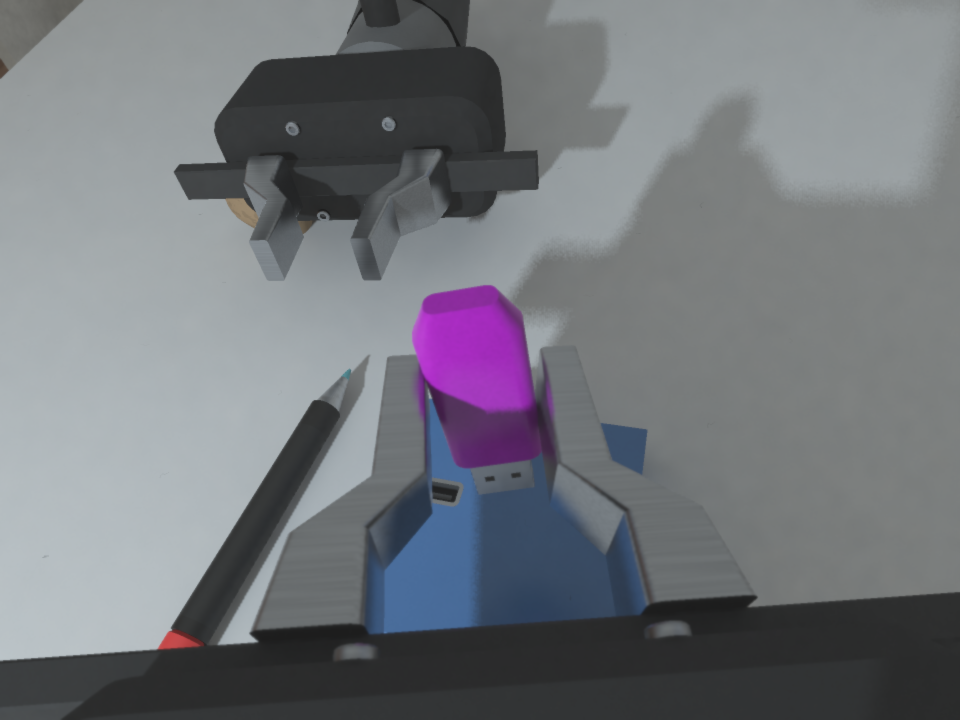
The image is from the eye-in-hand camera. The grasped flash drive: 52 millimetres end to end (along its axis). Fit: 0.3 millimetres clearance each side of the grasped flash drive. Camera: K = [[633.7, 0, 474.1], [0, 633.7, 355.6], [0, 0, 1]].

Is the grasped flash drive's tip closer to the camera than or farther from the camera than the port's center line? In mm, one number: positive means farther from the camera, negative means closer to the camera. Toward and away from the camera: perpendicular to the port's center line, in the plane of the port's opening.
-21.9

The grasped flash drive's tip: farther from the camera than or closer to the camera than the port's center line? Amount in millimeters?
closer, 21.9 mm

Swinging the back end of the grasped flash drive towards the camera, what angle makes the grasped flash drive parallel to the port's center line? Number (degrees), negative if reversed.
+1

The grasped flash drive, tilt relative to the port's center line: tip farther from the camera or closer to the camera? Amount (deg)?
closer, 1°

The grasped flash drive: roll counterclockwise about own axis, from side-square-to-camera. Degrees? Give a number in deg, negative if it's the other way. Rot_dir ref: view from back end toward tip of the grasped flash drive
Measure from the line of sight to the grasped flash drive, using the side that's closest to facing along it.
-7

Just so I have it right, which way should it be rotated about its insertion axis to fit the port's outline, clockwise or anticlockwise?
Clockwise

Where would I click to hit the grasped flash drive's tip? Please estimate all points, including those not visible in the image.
(505, 482)

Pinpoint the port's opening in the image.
(434, 490)

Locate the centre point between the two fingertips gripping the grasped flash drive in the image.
(482, 378)

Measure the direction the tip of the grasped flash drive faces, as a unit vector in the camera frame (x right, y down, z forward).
[0.17, 0.66, 0.73]

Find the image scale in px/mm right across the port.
3.8

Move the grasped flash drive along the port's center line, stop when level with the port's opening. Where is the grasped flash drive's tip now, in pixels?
(517, 546)
